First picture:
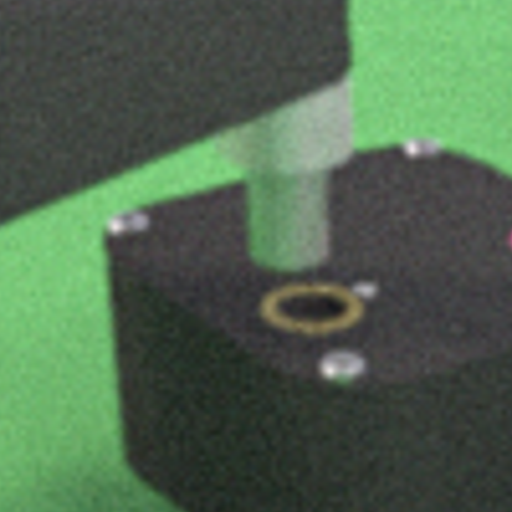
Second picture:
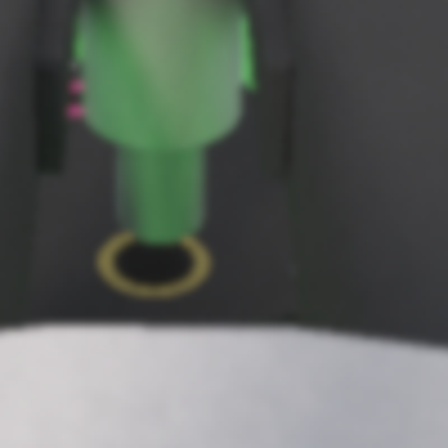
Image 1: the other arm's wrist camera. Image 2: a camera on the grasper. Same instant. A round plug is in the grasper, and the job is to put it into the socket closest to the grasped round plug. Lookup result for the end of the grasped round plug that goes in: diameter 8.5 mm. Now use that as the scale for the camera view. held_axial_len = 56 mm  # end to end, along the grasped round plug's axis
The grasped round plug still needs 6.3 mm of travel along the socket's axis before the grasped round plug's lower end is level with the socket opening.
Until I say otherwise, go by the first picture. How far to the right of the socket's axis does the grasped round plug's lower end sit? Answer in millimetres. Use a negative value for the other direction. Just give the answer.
-2.3
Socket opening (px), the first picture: (312, 307)
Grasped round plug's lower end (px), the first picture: (290, 262)
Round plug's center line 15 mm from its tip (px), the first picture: (283, 136)
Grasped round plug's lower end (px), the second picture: (160, 226)
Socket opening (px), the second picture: (153, 261)
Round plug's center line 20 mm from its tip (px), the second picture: (161, 51)
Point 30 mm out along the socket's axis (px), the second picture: (156, 3)
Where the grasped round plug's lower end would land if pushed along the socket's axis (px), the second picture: (159, 277)
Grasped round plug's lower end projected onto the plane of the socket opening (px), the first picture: (292, 313)

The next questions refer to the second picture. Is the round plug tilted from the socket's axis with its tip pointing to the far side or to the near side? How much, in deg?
0 degrees
